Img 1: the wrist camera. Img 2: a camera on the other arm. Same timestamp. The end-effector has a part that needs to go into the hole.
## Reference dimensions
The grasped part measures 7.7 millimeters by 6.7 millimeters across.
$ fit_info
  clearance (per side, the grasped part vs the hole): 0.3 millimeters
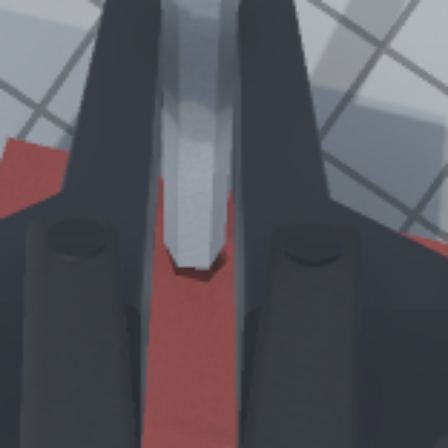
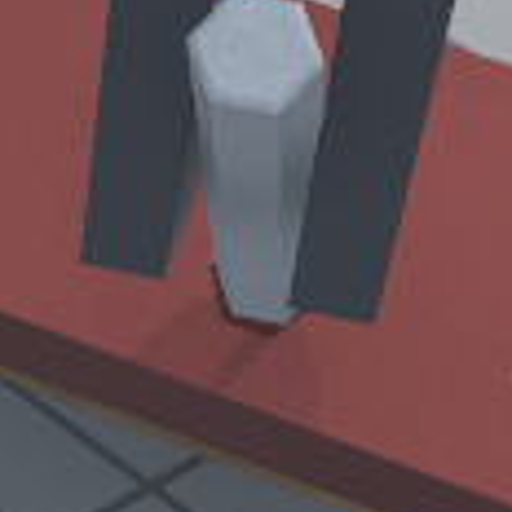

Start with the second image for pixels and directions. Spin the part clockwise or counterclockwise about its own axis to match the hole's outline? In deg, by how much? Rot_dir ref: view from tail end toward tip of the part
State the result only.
clockwise, 10 degrees

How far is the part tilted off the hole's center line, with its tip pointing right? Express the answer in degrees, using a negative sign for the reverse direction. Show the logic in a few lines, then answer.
Tip at (267, 277)
50 mm back along its center line: (259, 137)
If it were straight, that would be at (160, 101)
The difference has a component of 94.7 px right
At about 16.22 px/mm, that's 94.7 / 16.22 = 5.8 mm
Its tail end leans asin(5.8 / 50) = 7° that way, so its tip points left
=> -7

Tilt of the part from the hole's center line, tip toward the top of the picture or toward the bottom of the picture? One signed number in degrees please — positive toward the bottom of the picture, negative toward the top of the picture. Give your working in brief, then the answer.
Tip at (267, 277)
50 mm back along its center line: (259, 137)
If it were straight, that would be at (160, 101)
The difference has a component of 44.3 px toward the bottom of the picture
At about 15.31 px/mm, that's 44.3 / 15.31 = 2.9 mm
Its tail end leans asin(2.9 / 50) = 3° that way, so its tip points toward the top of the picture
=> -3

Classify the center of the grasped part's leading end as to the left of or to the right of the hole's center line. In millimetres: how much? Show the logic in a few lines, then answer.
Tip at (267, 277), hole at (262, 285)
Gap along the axis ≈ 2.8 mm
Pushed straight in, it lands at (272, 285)
Its miss has a component of 9.4 px right
Scale that way ≈ 13.51 px/mm
Offset = 9.4 / 13.51 = 0.7 mm
=> right, 0.7 mm
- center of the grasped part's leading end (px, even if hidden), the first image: (194, 243)
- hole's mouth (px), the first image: (196, 251)
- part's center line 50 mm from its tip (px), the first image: (198, 49)
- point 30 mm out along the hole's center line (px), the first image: (233, 154)
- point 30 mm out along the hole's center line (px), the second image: (203, 188)
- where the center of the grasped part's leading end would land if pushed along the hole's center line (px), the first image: (191, 251)
